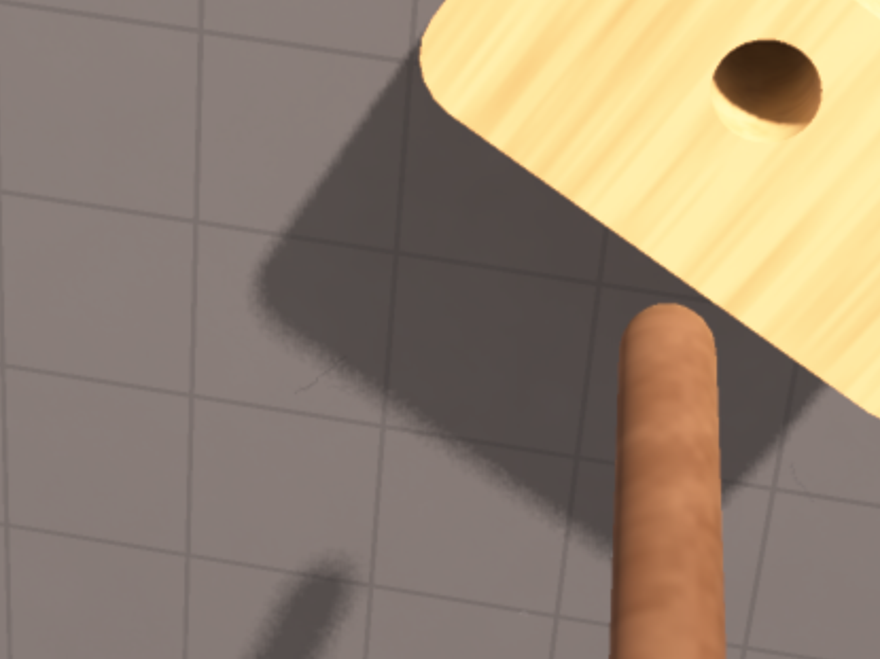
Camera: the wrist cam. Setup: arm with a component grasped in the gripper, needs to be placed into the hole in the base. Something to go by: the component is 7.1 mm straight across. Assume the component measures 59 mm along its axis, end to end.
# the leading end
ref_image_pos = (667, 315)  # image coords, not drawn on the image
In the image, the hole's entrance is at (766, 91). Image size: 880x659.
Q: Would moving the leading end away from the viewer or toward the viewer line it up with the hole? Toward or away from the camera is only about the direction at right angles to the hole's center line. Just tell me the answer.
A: toward

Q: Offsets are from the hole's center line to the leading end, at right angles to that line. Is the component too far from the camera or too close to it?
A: Too far from the camera, by 12.2 mm.
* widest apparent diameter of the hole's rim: 112 px
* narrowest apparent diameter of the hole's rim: 103 px
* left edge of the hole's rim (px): (710, 86)
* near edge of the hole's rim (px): (770, 39)
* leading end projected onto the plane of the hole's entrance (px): (680, 216)
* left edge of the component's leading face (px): (645, 315)
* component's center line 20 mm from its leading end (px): (667, 563)

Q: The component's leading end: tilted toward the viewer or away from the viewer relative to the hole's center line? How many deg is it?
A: toward, 20°
